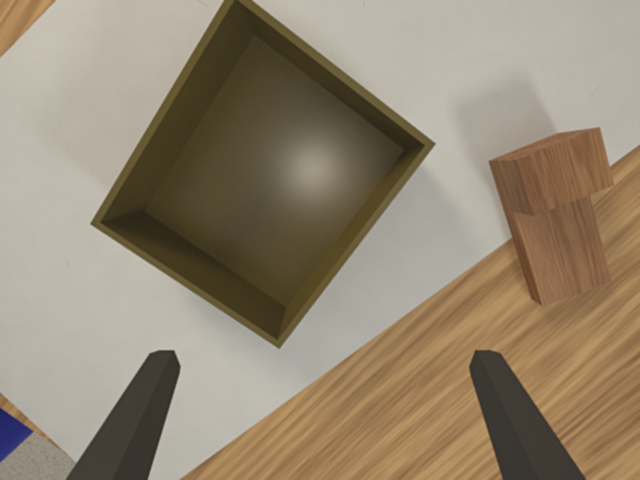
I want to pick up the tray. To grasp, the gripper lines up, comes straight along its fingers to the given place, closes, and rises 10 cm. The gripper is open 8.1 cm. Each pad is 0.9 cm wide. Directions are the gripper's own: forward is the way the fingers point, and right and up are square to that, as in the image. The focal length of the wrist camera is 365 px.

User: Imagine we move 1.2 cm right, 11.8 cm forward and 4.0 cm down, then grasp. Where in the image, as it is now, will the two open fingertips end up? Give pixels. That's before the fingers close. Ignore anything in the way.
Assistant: (276, 230) and (411, 229)

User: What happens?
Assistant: It's held firmly, and lifts cleanly.

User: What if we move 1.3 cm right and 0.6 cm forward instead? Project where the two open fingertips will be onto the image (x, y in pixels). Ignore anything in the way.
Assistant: (227, 341) and (510, 341)

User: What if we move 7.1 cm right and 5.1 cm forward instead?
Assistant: (402, 244) and (612, 244)

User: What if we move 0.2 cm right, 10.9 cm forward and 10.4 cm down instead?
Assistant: (268, 314) and (386, 313)

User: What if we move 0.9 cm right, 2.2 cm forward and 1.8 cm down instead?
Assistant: (235, 336) and (465, 335)
